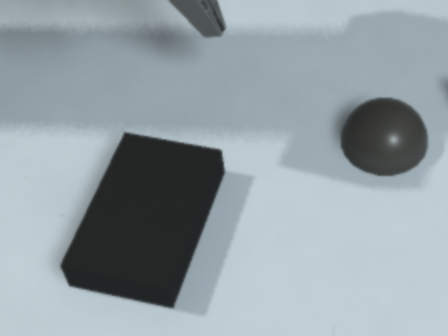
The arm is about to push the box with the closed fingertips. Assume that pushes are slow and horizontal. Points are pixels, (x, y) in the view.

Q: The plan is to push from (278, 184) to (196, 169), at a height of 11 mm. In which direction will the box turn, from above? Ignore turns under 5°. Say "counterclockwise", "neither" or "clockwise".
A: counterclockwise
